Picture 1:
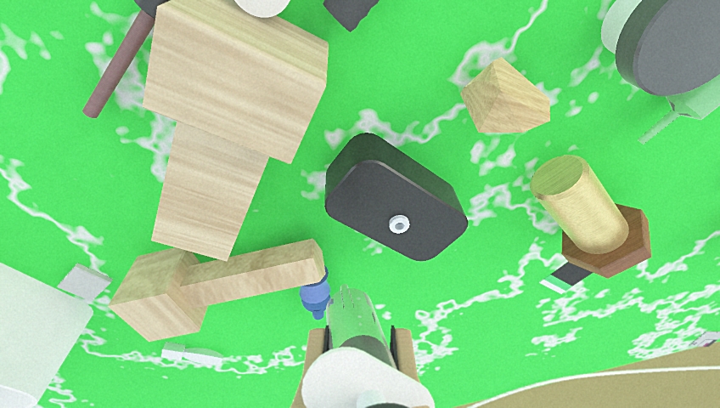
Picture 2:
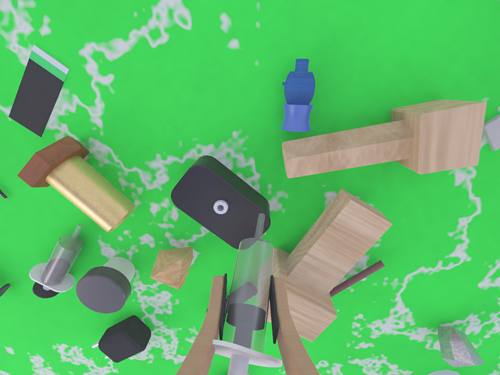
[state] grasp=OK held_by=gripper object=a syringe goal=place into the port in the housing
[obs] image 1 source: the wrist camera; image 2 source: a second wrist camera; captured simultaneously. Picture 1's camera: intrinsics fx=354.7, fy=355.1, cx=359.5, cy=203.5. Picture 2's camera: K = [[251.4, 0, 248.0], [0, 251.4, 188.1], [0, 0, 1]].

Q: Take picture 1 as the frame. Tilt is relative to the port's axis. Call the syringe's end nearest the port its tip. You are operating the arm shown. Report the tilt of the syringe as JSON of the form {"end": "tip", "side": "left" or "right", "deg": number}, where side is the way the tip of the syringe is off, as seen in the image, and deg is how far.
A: {"end": "tip", "side": "left", "deg": 8}
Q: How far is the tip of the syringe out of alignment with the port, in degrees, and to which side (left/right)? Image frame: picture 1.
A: 8 degrees, left
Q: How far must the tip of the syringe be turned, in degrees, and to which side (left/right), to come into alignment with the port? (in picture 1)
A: 8 degrees, right
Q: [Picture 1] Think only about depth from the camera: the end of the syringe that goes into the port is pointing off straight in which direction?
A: Away from the camera
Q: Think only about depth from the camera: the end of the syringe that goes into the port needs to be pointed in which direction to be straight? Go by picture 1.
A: Toward the camera
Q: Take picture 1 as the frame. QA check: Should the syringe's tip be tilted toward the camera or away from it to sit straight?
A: The tip should be tilted 26° toward the camera.
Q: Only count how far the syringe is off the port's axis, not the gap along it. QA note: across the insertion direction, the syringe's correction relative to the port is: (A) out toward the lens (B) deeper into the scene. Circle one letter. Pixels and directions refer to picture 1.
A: A
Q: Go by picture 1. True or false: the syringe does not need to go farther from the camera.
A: True
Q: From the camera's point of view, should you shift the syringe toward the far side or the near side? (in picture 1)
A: The near side
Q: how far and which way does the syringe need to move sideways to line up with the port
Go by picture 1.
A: 29.4 mm right
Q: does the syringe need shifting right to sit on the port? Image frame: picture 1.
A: yes
